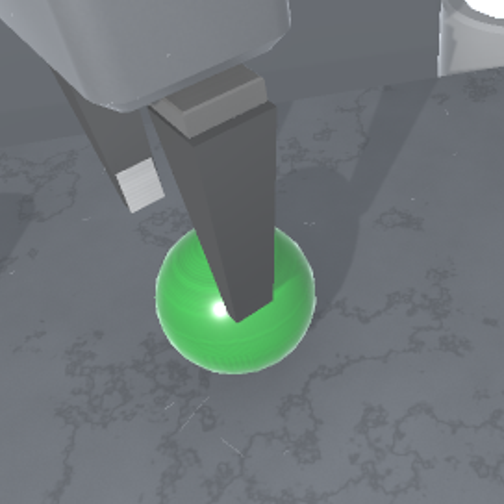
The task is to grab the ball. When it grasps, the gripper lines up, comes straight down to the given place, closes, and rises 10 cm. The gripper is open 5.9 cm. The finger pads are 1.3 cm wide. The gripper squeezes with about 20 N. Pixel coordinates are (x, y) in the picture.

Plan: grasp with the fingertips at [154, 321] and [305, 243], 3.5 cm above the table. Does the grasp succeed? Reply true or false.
true
